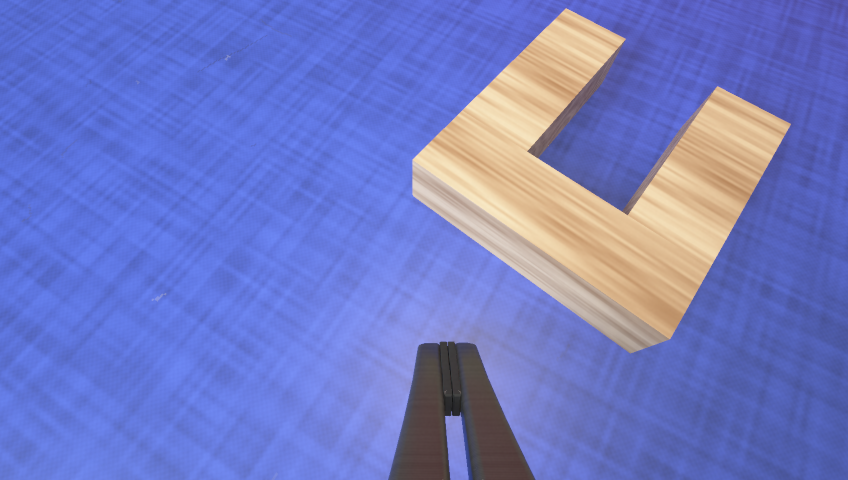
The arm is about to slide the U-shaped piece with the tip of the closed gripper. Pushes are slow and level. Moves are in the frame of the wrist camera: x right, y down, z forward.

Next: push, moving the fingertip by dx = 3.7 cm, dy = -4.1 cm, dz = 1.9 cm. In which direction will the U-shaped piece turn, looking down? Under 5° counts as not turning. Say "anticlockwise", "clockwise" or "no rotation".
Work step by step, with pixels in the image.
The push goes from [446, 350] to [543, 227].
In the image, it goes mostly up.
The center of mass is at [586, 171]. Projected to the push's height, it's at [583, 175].
The push's line passes through the center of mass.
Pushing up, through the center of mass, slides it with almost no turn.
Answer: no rotation

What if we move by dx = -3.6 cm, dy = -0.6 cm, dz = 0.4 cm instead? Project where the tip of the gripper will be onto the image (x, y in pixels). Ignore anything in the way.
[336, 331]

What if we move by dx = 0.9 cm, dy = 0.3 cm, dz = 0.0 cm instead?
[472, 359]

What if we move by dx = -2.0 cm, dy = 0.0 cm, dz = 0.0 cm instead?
[385, 350]

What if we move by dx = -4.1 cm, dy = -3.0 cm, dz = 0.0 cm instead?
[320, 257]
